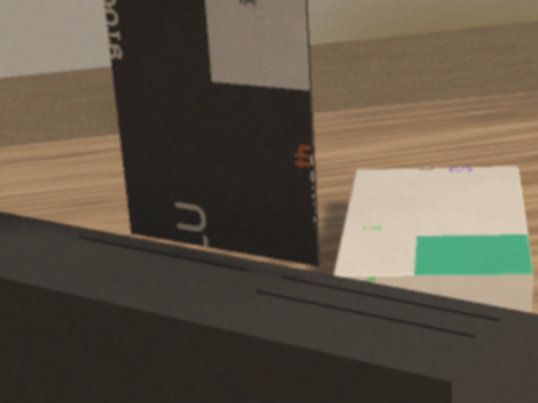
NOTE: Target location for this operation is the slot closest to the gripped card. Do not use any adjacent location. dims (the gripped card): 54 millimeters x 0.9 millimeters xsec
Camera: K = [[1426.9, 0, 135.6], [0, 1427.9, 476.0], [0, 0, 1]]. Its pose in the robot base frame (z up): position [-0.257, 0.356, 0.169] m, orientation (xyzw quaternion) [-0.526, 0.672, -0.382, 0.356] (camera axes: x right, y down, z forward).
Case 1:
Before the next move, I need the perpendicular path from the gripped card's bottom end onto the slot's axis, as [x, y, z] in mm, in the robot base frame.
[14.6, 11.9, 0.0]
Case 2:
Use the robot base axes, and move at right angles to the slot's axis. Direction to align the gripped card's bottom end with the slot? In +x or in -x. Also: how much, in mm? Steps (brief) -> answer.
Move right ≈ -14.7 mm, along [-0.21, -0.98, 0.00]
Move away from the camera ≈ 11.8 mm, along [0.98, -0.21, 0.00]
x: -14.7 × -0.21 + 11.8 × 0.98 = 14.7 mm
=> +x, 14.7 mm
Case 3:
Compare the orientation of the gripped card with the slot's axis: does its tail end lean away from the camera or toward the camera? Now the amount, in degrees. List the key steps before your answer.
Tip at [221, 249]
50 mm back along its center line: [202, 30]
If it were straight, that would be at [209, 28]
The difference has a component of 1.5 px toward the camera
At about 0.84 px/mm, that's 1.5 / 0.84 = 1.8 mm
Its tail end leans asin(1.8 / 50) = 2° that way, so its tip points away from the camera
=> Toward, 2°
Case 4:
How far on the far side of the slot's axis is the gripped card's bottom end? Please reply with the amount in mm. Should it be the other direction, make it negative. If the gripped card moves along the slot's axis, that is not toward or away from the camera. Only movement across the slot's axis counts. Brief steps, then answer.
Tip at [221, 249], slot at [159, 253]
Gap along the axis ≈ 3.8 mm
Pushed straight in, it lands at [221, 265]
Its miss has a component of 16.0 px toward the camera
Scale that way ≈ 1.36 px/mm
Offset = 16.0 / 1.36 = 11.8 mm
=> -11.8
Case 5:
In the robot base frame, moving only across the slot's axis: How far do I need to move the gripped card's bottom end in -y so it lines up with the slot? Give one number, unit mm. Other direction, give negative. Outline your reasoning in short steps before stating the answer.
Move right ≈ -14.7 mm, along [-0.21, -0.98, 0.00]
Move away from the camera ≈ 11.8 mm, along [0.98, -0.21, 0.00]
y: -14.7 × -0.98 + 11.8 × -0.21 = 11.9 mm
=> -11.9
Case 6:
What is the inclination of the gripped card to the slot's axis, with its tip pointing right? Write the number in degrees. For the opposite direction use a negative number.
2
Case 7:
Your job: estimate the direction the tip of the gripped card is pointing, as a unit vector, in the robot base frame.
[0.03, -0.04, -1.00]
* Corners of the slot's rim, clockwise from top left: [78, 238], [81, 237], [247, 269], [244, 271]
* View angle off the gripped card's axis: 70°
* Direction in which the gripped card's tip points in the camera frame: [0.11, 0.87, 0.48]
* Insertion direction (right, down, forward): [0.08, 0.89, 0.45]
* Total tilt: 3°
